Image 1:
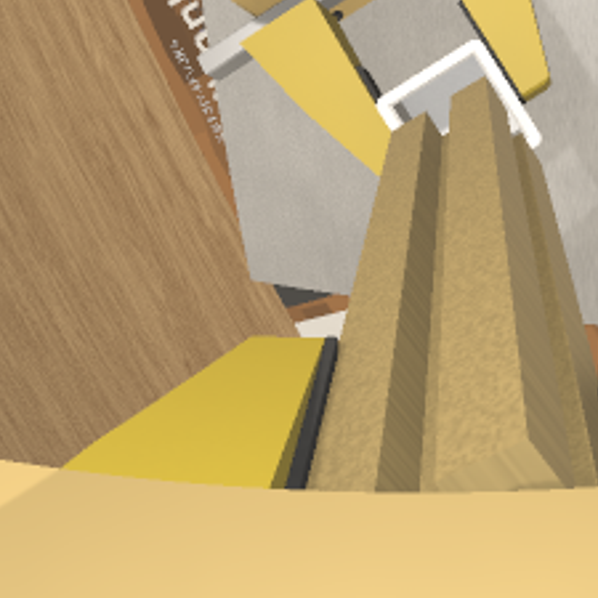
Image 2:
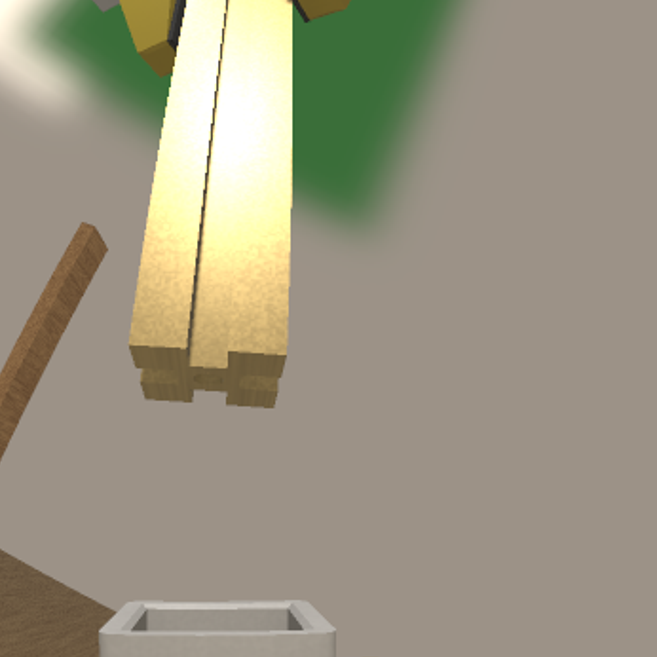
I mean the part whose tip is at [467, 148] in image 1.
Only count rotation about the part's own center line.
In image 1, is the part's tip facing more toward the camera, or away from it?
Away
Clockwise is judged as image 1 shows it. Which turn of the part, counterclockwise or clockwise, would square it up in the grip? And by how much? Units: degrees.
Clockwise, 30°
